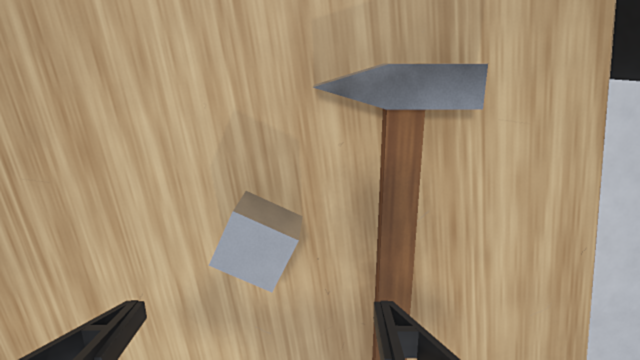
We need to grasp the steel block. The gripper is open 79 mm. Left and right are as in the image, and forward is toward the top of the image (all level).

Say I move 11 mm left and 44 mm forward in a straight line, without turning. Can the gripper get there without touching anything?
Yes.
